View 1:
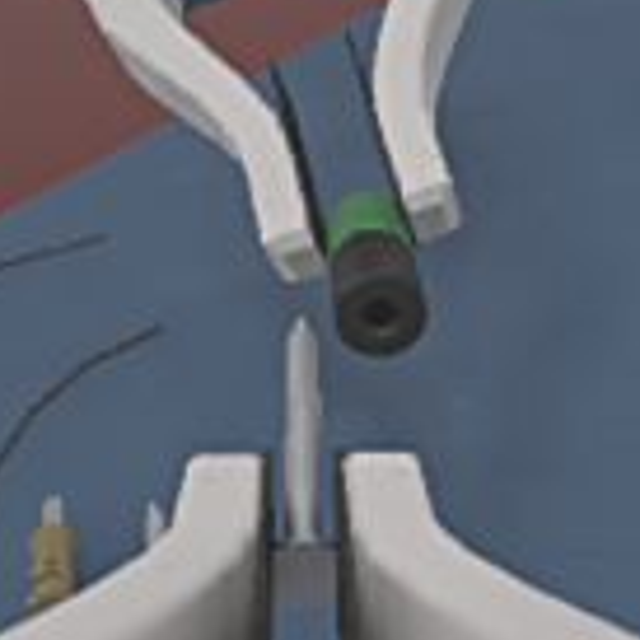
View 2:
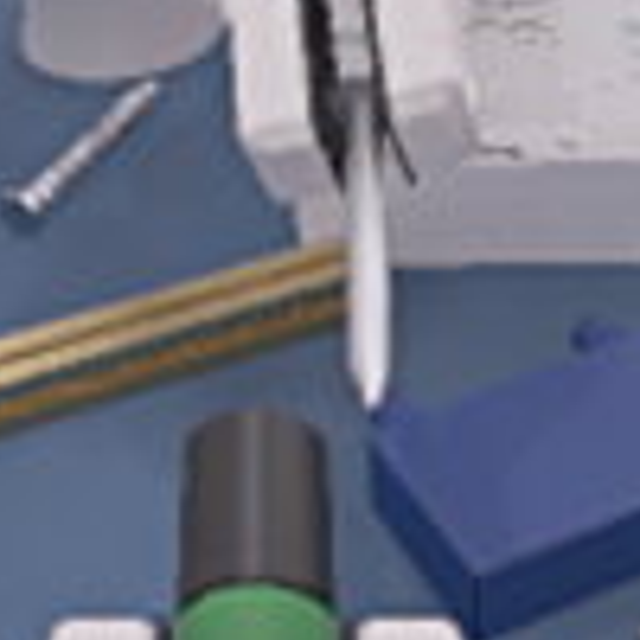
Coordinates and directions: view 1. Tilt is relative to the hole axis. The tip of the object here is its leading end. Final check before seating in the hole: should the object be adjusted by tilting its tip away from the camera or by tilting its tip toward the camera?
It should be adjusted by tilting its tip 6.8° away from the camera.
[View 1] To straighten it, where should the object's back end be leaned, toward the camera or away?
It should be leaned toward the camera.
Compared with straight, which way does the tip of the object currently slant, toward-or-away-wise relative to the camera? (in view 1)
Toward the camera
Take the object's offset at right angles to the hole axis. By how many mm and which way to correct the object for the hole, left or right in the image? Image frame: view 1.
11 mm right
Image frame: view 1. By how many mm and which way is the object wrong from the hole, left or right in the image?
11 mm left
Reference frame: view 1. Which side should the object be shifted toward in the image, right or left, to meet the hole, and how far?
Right, 11 mm
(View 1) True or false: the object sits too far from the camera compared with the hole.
False
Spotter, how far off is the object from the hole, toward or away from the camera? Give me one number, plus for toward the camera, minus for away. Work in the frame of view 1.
+1 mm
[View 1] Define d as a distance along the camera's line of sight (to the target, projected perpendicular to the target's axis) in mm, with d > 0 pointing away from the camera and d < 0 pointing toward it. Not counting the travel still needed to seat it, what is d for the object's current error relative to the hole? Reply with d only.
-1
